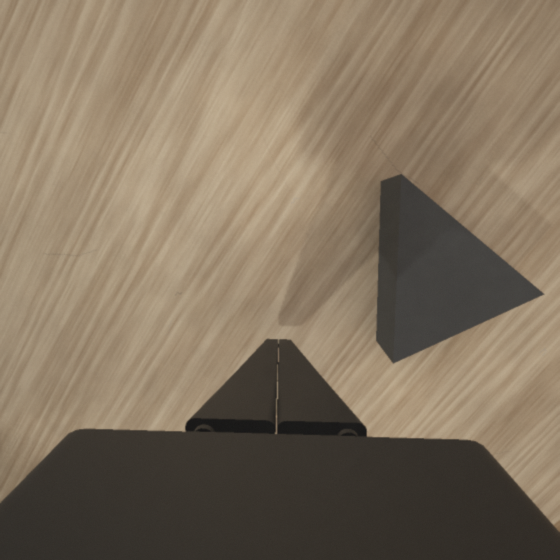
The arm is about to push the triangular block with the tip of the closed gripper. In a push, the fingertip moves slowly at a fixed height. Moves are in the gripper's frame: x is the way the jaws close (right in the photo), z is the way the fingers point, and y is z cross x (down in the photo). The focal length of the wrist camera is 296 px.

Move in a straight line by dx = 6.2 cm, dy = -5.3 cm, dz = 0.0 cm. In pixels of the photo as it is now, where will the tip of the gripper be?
[410, 244]

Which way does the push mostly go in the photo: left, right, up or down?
right

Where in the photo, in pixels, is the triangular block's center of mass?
[432, 275]

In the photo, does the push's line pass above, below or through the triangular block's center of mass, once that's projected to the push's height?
Above it

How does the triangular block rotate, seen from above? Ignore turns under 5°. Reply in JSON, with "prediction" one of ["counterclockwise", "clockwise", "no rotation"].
{"prediction": "clockwise"}
